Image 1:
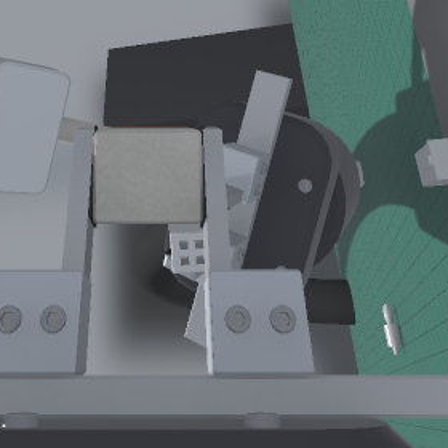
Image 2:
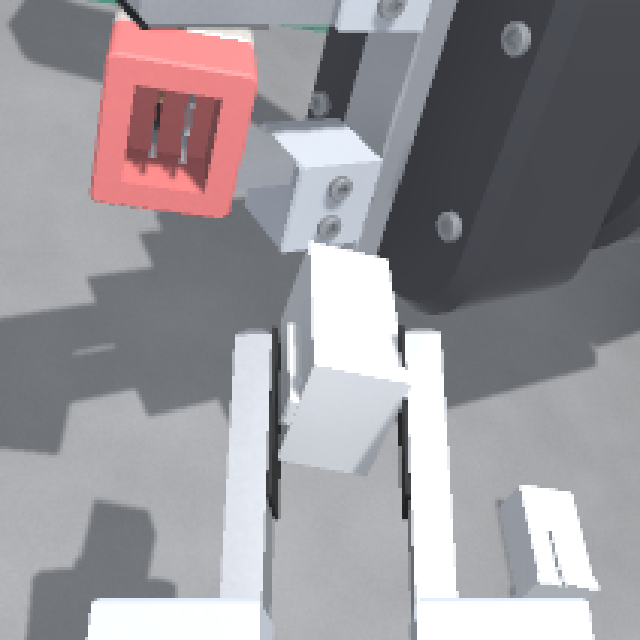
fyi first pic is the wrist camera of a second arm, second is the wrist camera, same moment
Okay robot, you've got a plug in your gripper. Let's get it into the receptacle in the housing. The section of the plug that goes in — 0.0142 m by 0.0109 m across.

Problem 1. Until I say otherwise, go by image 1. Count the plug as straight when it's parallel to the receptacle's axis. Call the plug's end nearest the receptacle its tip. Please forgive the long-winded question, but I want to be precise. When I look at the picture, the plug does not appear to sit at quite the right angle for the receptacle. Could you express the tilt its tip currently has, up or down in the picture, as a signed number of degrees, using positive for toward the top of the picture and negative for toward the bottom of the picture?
-4°

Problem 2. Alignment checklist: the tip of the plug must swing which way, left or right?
right

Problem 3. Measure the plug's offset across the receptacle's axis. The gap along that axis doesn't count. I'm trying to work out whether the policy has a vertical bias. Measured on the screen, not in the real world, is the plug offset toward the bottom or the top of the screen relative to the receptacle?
Bottom

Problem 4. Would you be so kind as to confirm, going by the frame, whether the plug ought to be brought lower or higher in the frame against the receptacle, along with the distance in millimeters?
Higher, 24.1 mm

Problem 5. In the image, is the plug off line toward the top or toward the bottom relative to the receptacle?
Toward the bottom

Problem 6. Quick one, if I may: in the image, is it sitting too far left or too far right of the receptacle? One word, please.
right

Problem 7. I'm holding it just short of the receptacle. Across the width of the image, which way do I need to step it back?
To the left.
